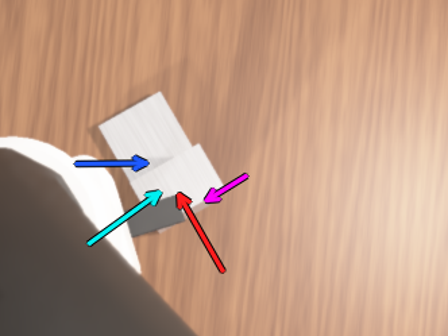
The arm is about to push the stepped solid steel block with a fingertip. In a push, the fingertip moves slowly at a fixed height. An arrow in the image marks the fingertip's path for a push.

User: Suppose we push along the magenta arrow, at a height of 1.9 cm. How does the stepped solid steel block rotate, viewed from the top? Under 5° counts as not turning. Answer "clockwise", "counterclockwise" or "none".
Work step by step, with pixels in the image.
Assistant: The push goes from (245, 176) to (206, 200).
In the image, it goes mostly left.
The center of mass is at (170, 178).
The push's line passes below the center of mass.
Pushing left, below the center of mass, turns it clockwise.
Answer: clockwise
